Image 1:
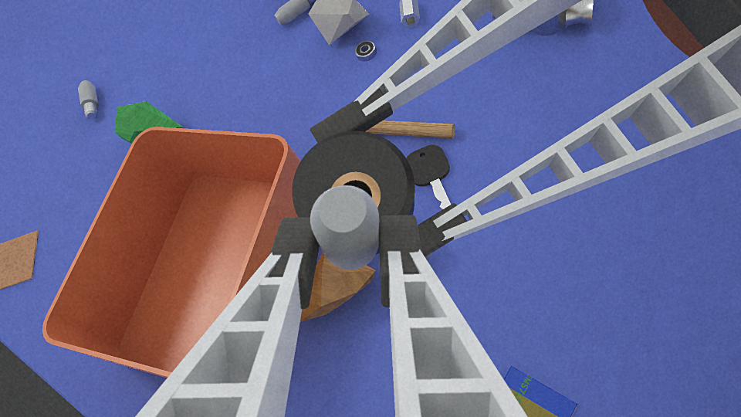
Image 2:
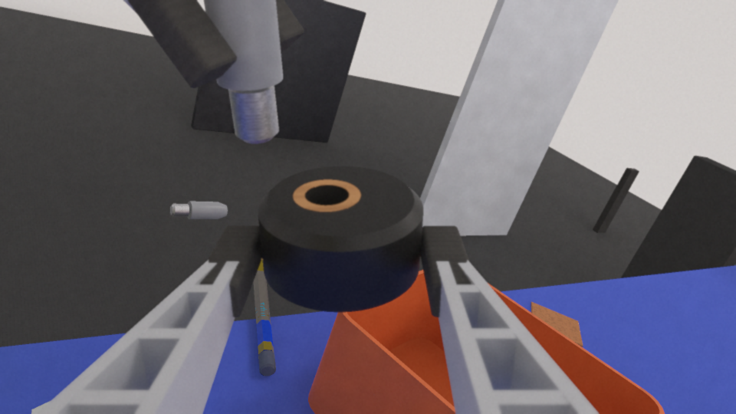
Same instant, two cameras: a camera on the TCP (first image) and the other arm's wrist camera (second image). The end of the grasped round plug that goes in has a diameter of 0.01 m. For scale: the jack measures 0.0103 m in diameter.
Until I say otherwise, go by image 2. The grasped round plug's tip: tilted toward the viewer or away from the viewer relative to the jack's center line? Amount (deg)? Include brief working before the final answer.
Tip at [257, 137]
20 mm back along its center line: [246, 52]
If it were straight, that would be at [249, 50]
The difference has a component of 1.1 px toward the viewer
At about 1.12 px/mm, that's 1.1 / 1.12 = 1.0 mm
Its back end leans asin(1.0 / 20) = 3° that way, so its tip points away from the viewer
Answer: 3° away
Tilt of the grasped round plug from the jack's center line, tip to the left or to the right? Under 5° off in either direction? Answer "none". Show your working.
Tip at [257, 137]
20 mm back along its center line: [246, 52]
If it were straight, that would be at [249, 50]
The difference has a component of 3.0 px to the left
At about 4.73 px/mm, that's 3.0 / 4.73 = 0.6 mm
Its back end leans asin(0.6 / 20) = 2° that way, so its tip points to the right
Answer: none
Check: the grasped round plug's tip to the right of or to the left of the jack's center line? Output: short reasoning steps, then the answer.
Tip at [257, 137], jack at [327, 194]
Gap along the axis ≈ 10.3 mm
Pushed straight in, it lands at [261, 176]
Its miss has a component of 64.3 px to the left
Scale that way ≈ 4.26 px/mm
Offset = 64.3 / 4.26 = 15.1 mm
Answer: Left
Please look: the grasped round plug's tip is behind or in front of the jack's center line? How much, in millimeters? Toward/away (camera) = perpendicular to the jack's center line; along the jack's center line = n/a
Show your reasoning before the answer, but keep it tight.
Image 2: tip at [257, 137], jack at [327, 194]
Image 1: tip at [352, 251], jack at [355, 196]
Let g be the gap along the axis, d the offset away from image 2's camera, and s the offset to the right in image 2
s ≈ -15.1 mm
In image 2 it looks 13.9 mm out along the axis: 0.88 g + 0.47 d + 0.03 s = 13.9
In image 1 it looks -5.7 mm across the axis (right is positive): -0.94 d - 0.34 s = -5.7
Solving: g = 10.2 mm, d = 11.5 mm
Answer: 11.5 mm behind
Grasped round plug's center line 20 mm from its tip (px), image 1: [348, 235]
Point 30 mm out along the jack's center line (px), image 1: [342, 162]
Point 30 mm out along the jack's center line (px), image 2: [323, 63]
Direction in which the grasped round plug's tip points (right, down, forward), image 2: [0.01, 0.84, 0.54]
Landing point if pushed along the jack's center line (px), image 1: [356, 258]
